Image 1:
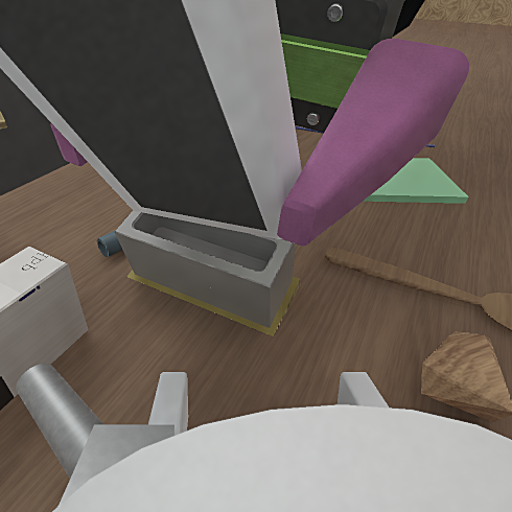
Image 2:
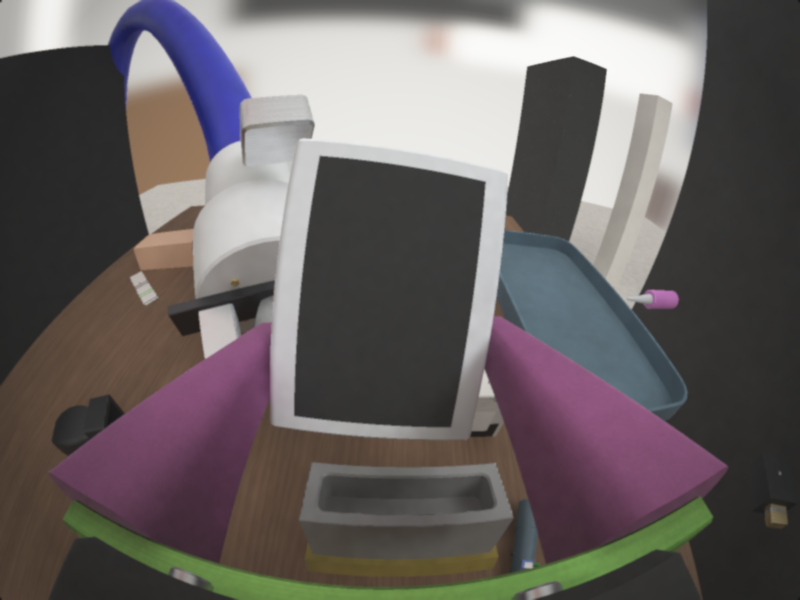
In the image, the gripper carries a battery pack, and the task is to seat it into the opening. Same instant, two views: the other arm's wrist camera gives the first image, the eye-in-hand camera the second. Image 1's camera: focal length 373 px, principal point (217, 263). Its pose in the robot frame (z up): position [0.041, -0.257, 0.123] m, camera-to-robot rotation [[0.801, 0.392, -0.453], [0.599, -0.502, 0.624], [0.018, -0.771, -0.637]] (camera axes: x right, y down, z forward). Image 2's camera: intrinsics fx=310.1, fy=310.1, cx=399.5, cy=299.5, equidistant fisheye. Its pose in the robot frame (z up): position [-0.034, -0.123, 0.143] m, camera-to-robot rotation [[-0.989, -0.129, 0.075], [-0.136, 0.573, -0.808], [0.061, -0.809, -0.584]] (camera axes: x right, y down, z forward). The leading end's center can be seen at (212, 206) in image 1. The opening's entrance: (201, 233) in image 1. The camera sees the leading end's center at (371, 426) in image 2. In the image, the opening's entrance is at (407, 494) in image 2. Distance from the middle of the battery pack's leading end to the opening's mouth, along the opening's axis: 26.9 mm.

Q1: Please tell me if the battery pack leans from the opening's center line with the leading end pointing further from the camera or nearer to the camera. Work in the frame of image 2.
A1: nearer
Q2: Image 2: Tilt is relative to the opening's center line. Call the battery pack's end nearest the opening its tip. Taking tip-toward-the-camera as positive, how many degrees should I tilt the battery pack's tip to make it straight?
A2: -16.2 degrees
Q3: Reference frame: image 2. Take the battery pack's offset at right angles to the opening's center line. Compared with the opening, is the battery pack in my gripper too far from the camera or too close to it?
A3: It's too far from the camera.
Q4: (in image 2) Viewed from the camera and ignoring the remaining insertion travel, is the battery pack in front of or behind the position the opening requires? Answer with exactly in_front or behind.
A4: behind
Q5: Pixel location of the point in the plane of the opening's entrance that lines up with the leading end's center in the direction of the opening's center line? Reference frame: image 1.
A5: (220, 256)
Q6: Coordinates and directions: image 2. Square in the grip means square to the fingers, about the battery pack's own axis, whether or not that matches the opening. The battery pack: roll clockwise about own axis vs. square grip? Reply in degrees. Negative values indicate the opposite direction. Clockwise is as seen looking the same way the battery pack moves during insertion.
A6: -5.6
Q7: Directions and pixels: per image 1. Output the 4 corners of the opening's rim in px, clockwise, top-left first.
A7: (151, 202), (278, 241), (262, 271), (130, 226)
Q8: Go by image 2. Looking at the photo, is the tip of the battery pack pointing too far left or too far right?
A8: It's pointing too far left.
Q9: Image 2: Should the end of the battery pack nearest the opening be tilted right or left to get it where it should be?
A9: right
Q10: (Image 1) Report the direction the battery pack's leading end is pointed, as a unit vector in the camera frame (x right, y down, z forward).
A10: [0.29, 0.40, 0.87]
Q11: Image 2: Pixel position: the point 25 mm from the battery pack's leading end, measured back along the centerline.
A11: (379, 350)
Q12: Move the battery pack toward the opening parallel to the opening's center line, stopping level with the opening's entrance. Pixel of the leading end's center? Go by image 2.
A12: (371, 477)
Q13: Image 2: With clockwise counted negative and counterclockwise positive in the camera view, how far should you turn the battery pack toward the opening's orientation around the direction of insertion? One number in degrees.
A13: -3.7°
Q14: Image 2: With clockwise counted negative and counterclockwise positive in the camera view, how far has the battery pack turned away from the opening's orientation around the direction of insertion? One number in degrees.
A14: +3.7°
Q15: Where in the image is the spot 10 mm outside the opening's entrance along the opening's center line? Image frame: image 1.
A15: (198, 216)
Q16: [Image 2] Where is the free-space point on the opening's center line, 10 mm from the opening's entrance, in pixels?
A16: (409, 478)
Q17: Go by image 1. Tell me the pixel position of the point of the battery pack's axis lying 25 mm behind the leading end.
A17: (184, 157)
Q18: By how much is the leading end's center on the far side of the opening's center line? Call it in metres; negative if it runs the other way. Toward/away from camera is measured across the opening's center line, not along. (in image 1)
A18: -0.014
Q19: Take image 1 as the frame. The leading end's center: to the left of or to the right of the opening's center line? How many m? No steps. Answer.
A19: 0.006 m right
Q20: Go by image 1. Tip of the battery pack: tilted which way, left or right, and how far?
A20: 13.0° to the right
